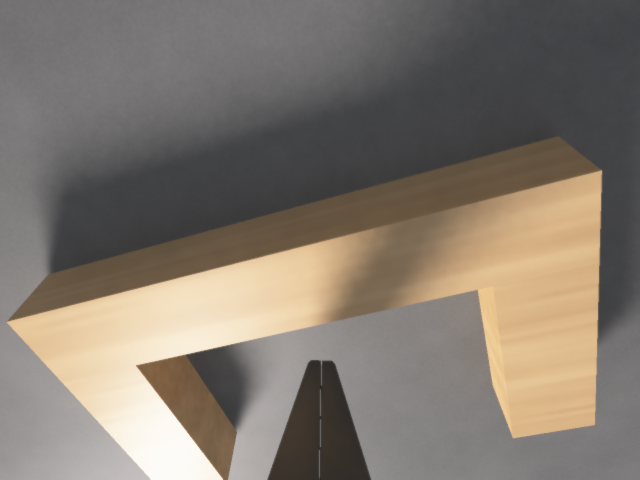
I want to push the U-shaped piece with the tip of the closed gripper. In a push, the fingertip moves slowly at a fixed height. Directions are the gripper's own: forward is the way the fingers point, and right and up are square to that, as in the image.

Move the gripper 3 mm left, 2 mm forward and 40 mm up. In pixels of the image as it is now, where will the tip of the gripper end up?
(314, 249)

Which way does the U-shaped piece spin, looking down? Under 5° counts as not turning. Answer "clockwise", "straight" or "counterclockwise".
straight
